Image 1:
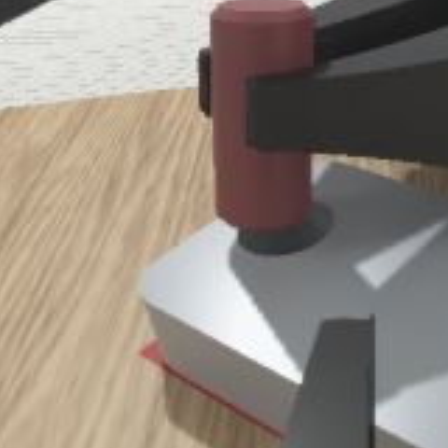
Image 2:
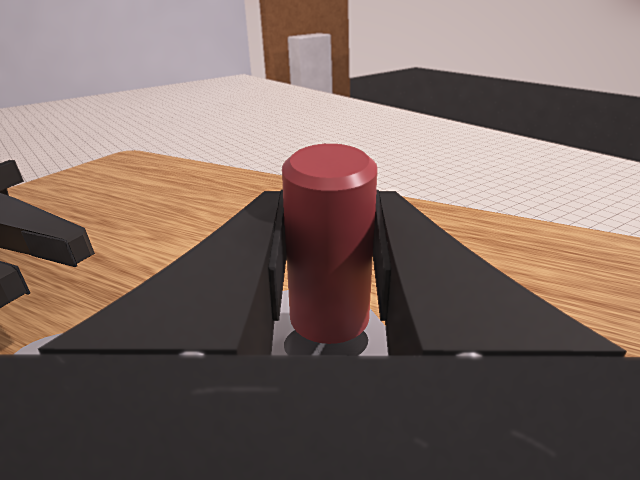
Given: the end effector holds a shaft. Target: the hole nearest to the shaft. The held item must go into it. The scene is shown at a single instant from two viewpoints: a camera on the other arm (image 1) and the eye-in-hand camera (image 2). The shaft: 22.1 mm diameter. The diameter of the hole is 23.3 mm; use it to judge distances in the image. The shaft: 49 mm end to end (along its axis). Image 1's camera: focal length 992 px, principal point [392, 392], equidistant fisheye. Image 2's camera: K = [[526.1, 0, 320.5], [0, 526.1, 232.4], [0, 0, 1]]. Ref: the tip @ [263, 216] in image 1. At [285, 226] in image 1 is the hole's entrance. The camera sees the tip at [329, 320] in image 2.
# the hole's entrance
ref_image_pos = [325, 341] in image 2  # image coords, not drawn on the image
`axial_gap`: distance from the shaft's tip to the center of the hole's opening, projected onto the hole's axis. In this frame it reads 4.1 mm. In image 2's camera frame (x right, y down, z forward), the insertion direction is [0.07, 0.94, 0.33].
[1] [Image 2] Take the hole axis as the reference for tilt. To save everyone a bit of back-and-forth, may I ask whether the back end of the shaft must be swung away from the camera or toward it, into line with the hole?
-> Away
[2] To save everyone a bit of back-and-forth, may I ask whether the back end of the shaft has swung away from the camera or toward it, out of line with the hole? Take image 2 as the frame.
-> Toward
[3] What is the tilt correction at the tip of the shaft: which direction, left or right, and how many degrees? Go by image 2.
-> Right, 3.2°
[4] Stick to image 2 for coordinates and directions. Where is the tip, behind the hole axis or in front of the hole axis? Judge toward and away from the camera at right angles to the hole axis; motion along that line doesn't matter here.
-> behind
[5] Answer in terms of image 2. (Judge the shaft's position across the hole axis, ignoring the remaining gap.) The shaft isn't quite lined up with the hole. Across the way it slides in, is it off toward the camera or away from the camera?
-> away
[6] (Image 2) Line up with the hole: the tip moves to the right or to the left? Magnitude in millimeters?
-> left, 1.5 mm
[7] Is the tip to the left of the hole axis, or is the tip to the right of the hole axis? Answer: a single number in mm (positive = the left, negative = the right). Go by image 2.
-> -1.5
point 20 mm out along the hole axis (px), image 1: [268, 152]
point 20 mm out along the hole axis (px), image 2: [320, 274]
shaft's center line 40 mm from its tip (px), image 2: [329, 195]
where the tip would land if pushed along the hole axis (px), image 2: [330, 333]
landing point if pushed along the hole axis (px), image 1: [267, 231]
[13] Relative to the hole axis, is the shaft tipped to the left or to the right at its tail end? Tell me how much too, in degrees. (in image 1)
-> right, 11.9 degrees
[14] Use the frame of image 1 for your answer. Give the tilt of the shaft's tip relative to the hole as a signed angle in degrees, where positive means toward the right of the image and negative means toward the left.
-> -11.9°
